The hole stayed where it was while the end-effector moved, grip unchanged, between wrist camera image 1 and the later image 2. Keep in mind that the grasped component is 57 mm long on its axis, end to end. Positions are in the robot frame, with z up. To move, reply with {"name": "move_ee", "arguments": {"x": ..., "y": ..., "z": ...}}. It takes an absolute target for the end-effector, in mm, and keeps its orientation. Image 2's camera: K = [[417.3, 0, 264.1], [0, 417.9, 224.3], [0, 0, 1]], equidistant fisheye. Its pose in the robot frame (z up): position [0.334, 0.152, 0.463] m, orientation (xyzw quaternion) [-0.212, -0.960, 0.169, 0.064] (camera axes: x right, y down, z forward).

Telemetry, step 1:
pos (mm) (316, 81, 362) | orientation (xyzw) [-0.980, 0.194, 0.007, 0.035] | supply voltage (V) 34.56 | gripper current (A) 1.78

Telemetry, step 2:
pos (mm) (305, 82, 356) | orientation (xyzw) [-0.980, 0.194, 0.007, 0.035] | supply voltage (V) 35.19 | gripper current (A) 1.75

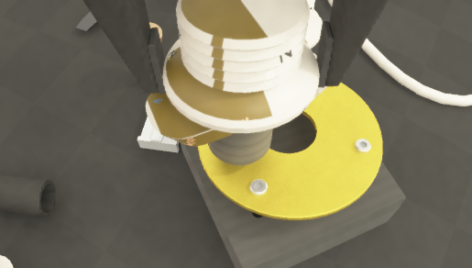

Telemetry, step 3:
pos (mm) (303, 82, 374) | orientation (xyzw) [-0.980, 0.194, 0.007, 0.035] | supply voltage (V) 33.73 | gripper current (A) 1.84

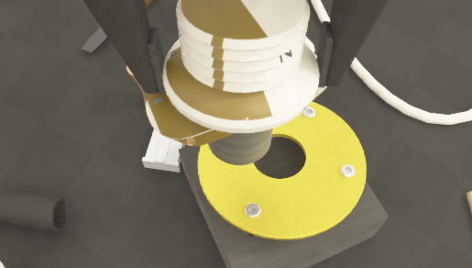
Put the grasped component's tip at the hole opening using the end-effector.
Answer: {"name": "move_ee", "arguments": {"x": 286, "y": 81, "z": 350}}

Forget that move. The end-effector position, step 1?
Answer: (316, 81, 362)

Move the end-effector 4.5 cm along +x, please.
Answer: {"name": "move_ee", "arguments": {"x": 348, "y": 82, "z": 374}}

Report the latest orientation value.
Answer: [-0.980, 0.194, 0.007, 0.035]
